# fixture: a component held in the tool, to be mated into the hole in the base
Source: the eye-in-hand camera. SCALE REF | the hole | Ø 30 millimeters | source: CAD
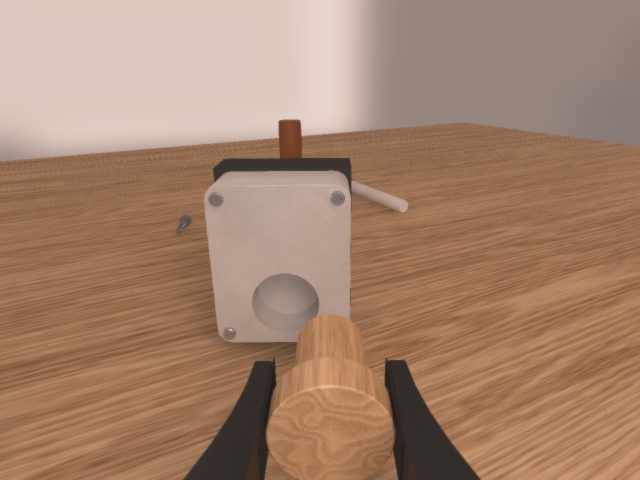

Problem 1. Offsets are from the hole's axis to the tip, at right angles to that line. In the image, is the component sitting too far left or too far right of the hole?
Right

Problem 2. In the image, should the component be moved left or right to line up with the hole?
Left

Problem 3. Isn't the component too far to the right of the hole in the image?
Yes

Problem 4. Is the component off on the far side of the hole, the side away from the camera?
No
